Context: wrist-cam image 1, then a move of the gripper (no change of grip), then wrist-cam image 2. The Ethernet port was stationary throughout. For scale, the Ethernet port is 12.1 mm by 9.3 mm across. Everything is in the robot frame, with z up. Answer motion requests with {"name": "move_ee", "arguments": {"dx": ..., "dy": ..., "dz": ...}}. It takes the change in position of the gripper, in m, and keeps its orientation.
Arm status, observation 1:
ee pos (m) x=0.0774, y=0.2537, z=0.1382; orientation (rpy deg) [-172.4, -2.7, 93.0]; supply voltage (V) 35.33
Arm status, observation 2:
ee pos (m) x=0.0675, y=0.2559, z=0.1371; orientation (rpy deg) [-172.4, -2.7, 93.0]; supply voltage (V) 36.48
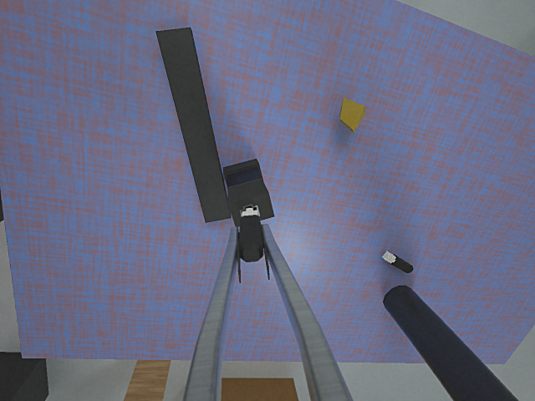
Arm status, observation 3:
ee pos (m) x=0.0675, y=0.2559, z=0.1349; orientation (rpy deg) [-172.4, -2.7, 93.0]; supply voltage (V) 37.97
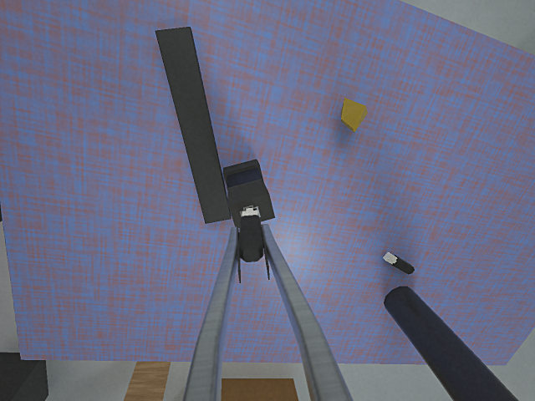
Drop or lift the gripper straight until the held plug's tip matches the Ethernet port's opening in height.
{"name": "move_ee", "arguments": {"dx": 0.0000, "dy": 0.0000, "dz": -0.0006}}

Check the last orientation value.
[-172.4, -2.7, 93.0]

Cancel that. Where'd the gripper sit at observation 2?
x=0.0675, y=0.2559, z=0.1371
